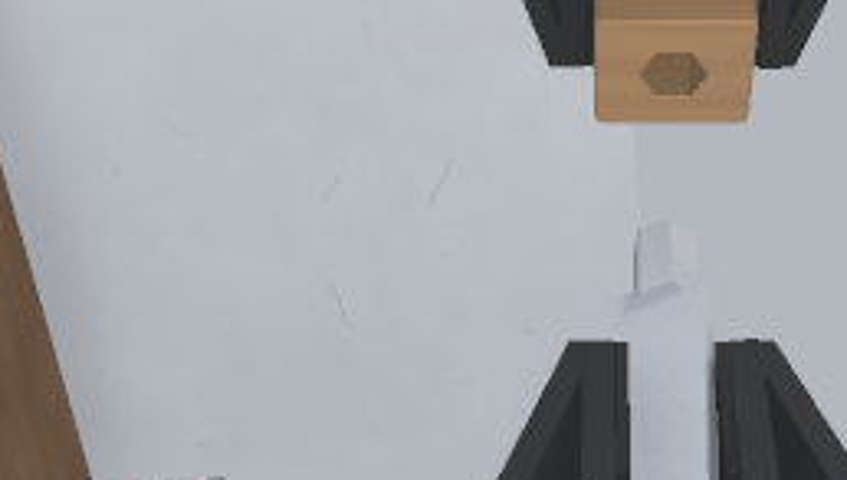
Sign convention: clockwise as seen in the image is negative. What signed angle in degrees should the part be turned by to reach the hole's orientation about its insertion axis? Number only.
-23
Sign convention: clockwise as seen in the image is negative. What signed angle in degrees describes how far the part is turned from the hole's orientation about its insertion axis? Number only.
23
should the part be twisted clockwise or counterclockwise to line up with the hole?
clockwise
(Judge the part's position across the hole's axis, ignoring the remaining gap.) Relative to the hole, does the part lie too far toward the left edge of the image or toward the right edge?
It lies too far toward the left edge.
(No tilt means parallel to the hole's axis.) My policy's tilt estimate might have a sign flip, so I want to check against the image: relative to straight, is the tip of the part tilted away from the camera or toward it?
The tip is tilted away from the camera.
